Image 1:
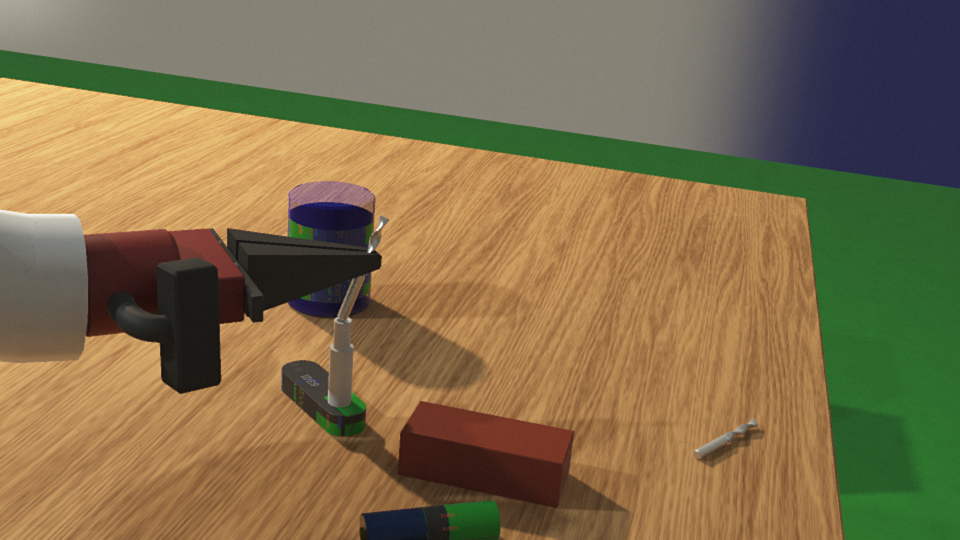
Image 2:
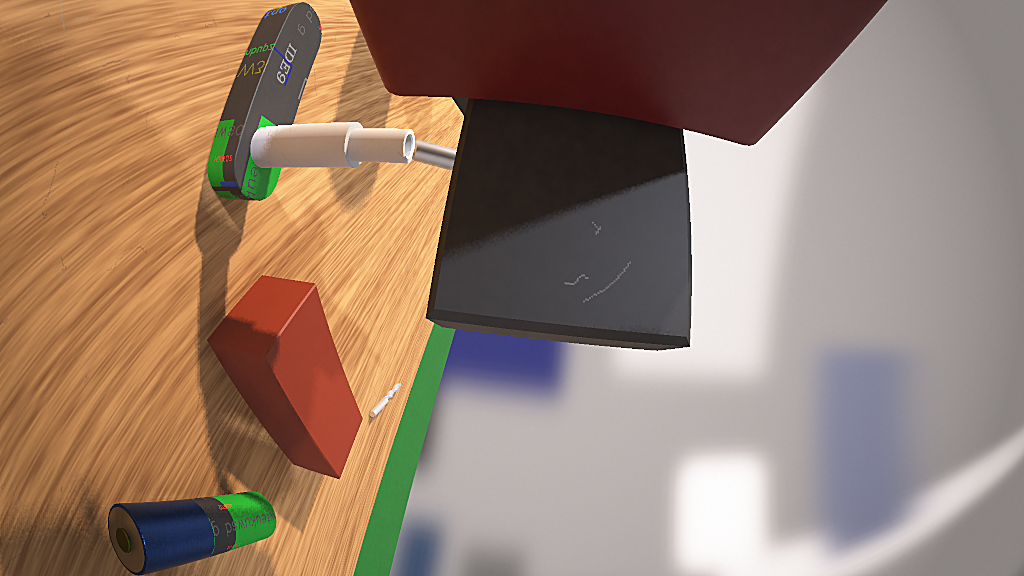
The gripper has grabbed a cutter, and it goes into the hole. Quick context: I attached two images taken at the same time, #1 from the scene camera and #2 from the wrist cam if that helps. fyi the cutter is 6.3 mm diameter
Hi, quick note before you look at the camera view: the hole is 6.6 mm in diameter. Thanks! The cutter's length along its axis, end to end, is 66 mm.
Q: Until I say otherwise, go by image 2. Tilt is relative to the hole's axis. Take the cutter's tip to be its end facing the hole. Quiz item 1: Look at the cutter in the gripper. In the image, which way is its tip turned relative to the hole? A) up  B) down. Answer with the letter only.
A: A

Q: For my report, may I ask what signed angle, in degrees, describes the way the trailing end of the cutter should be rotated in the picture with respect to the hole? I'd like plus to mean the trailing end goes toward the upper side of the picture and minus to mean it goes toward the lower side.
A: +11°

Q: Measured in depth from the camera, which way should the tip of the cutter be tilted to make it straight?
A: Away from the camera

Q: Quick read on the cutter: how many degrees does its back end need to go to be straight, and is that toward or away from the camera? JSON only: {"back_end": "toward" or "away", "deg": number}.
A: {"back_end": "toward", "deg": 17}

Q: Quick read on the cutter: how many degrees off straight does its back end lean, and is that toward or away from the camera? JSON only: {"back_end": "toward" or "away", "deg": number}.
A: {"back_end": "away", "deg": 17}

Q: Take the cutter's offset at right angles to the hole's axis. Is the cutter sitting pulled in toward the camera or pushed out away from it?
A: Pulled in toward the camera, 2 mm.

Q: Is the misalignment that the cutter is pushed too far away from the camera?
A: No

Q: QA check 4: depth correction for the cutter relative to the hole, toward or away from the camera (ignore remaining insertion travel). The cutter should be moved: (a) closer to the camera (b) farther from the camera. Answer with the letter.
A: b

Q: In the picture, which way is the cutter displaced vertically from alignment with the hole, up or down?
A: Down

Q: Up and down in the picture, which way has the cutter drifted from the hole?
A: Down
